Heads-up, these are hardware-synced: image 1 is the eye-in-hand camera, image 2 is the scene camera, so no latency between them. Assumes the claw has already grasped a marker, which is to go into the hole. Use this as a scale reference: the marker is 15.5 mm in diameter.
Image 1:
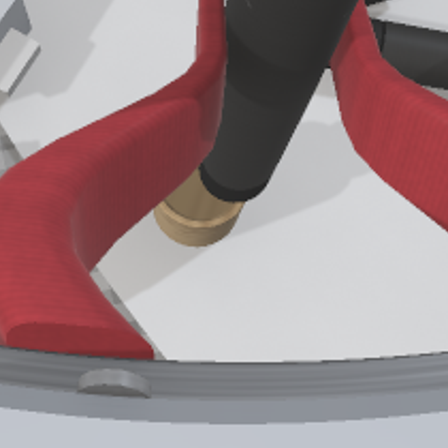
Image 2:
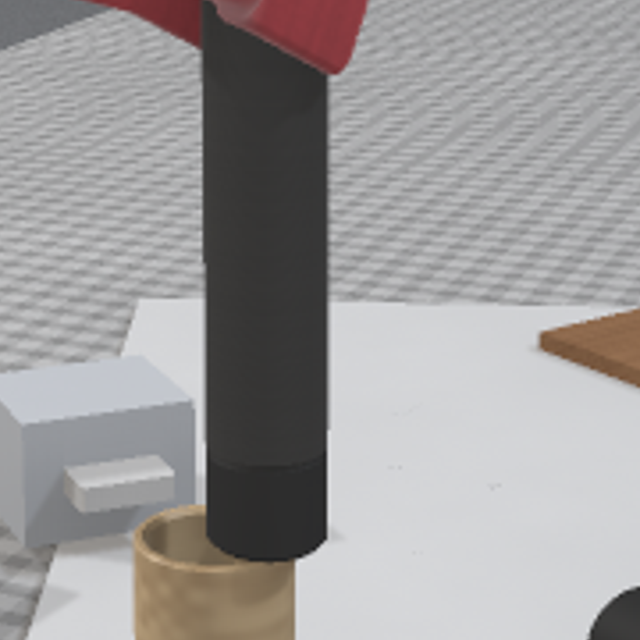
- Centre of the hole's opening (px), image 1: [201, 179]
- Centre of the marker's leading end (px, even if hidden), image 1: [234, 169]
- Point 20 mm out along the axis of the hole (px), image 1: [206, 154]
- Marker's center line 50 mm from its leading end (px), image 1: [262, 87]
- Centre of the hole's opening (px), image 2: [213, 535]
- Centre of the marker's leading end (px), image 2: [266, 540]
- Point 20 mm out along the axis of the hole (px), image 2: [212, 390]
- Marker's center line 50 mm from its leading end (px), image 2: [265, 165]
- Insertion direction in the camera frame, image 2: [0.03, 0.97, 0.24]
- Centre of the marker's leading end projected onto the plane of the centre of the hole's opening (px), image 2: [266, 545]
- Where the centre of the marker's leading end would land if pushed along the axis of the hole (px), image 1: [234, 170]

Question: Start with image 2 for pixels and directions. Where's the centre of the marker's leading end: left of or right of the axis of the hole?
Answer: Right

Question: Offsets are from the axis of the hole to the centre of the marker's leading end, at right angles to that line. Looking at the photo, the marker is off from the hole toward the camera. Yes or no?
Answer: Yes

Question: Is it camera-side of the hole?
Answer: Yes.
